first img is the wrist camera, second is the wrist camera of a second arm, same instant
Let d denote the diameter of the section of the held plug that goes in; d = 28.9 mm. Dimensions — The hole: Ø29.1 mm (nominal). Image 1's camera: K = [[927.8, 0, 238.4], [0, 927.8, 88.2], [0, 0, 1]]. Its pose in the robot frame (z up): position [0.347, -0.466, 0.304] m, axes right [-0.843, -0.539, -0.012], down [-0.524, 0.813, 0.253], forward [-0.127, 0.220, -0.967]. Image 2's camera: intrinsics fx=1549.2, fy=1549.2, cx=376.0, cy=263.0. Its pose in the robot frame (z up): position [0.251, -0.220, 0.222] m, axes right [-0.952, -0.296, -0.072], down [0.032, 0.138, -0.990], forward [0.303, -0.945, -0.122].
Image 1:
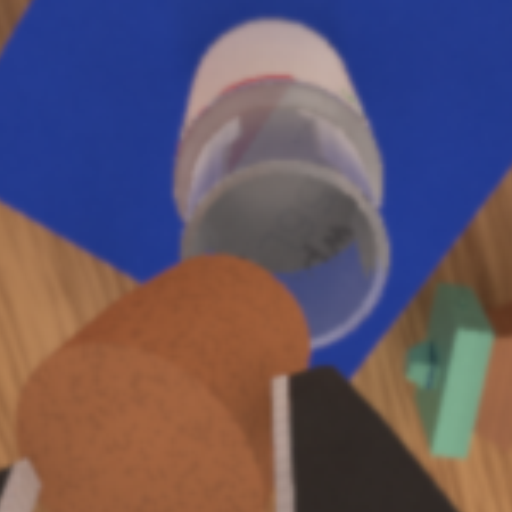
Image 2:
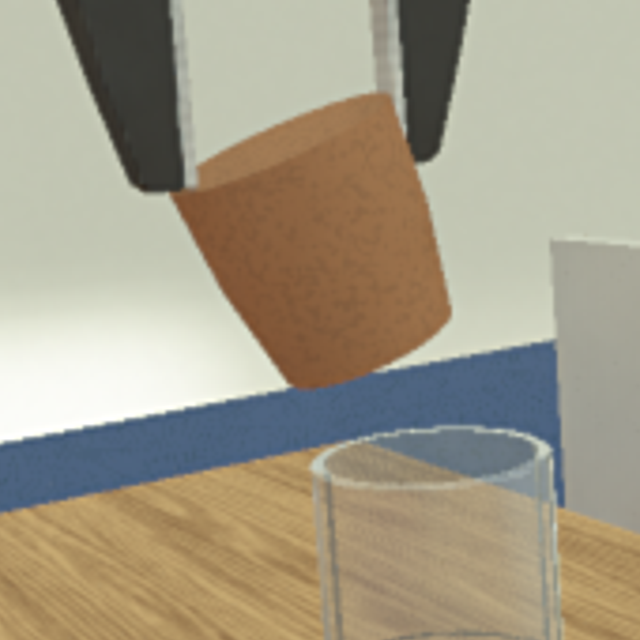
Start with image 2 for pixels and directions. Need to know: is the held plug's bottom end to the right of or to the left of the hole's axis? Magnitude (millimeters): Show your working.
Leading end at x=368, y=344, hole at x=430, y=455
Gap along the axis ≈ 16.7 mm
Pushed straight in, it lands at x=377, y=468
Its miss has a component of 53.8 px to the left
Scale that way ≈ 7.47 px/mm
Offset = 53.8 / 7.47 = 7.2 mm
=> Left, 7.2 mm

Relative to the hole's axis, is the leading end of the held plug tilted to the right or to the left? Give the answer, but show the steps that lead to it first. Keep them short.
Leading end at x=368, y=344
20 mm back along its center line: x=307, y=206
If it were straight, that would be at x=357, y=191
The difference has a component of 50.1 px to the left
At about 7.78 px/mm, that's 50.1 / 7.78 = 6.4 mm
Its rear end leans asin(6.4 / 20) = 19° that way, so its leading end points to the right
=> Right

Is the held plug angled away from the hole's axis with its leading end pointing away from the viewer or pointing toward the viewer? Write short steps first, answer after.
If it were straight, the held plug would be seen about 80° from end-on
It's seen about 73° from end-on
Its rear end leans 80 - 73 = 7° toward the viewer, so its leading end points away from the viewer
=> Away

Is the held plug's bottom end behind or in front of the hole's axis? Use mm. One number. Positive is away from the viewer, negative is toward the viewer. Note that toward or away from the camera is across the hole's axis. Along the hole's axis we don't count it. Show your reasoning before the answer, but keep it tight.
Image 2: leading end at x=368, y=344, hole at x=430, y=455
Image 1: leading end at x=229, y=331, hole at x=284, y=260
Let g be the gap along the axis, d the offset away from image 2's camera, and s the offset to the right in image 2
s ≈ -7.2 mm
In image 2 it looks 15.0 mm out along the axis: 0.97 g + 0.24 d = 15.0
In image 1 it looks 9.2 mm out along the axis: 0.43 g - 0.85 d + 0.31 s = 9.2
Solving: g = 16.7 mm, d = -5.0 mm
=> -5.0
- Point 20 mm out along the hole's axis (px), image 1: x=289, y=324
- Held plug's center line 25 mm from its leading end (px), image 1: x=149, y=442
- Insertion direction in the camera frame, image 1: [0.01, -0.25, 0.97]
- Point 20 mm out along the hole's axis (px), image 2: x=420, y=309
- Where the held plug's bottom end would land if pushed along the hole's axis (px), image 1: x=231, y=277
